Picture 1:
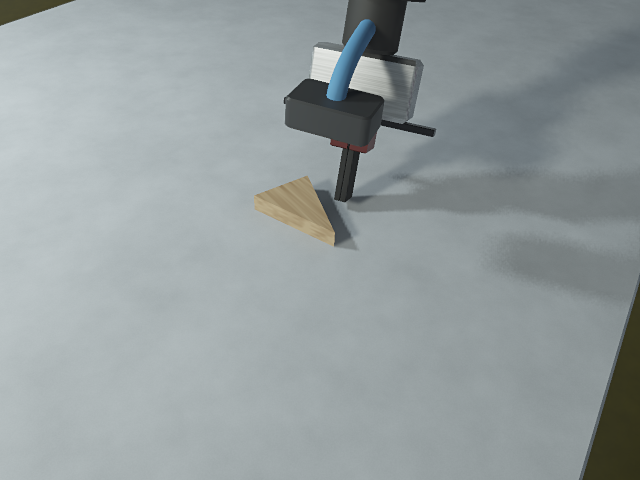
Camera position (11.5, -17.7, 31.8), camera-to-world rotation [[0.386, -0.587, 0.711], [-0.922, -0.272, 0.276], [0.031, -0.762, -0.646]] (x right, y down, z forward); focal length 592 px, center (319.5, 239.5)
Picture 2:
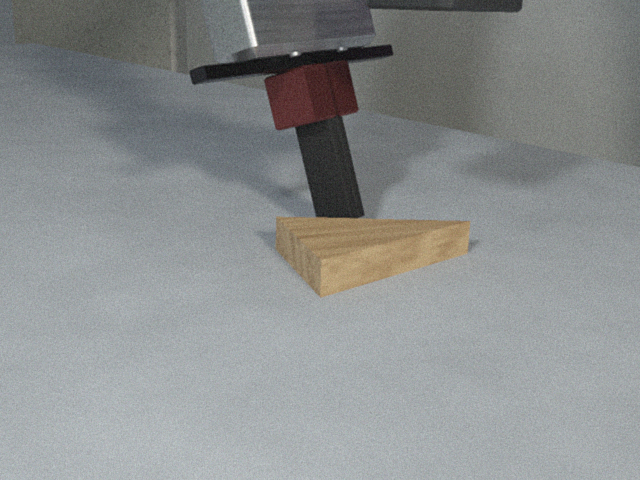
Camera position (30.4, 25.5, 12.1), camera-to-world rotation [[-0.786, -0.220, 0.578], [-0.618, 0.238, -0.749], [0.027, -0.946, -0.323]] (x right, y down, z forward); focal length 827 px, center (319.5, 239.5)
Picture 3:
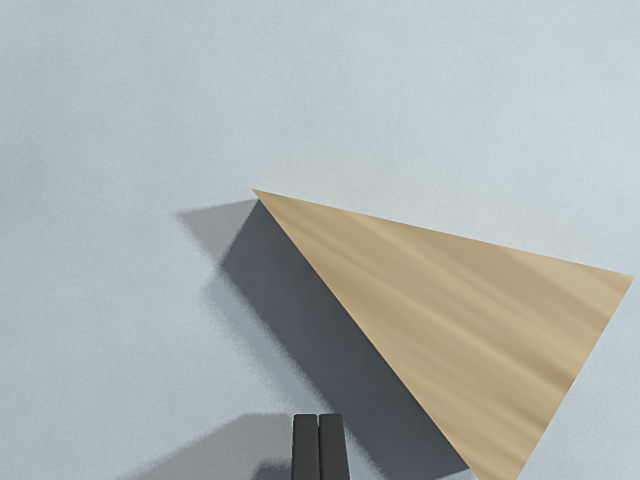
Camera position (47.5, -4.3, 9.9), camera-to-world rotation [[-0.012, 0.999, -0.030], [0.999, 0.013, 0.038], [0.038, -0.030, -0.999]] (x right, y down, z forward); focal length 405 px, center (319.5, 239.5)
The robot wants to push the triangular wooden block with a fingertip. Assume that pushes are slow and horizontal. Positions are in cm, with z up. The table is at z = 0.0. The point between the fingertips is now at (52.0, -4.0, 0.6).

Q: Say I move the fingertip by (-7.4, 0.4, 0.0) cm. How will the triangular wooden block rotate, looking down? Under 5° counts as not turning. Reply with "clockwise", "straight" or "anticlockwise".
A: clockwise

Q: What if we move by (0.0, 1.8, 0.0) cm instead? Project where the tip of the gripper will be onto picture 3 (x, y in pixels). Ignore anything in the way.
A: (394, 451)
